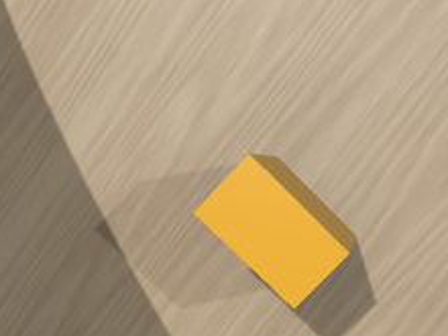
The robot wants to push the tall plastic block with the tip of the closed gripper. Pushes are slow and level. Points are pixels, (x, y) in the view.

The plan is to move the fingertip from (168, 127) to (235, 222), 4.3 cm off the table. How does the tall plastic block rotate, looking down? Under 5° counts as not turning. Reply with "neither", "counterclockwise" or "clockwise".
counterclockwise
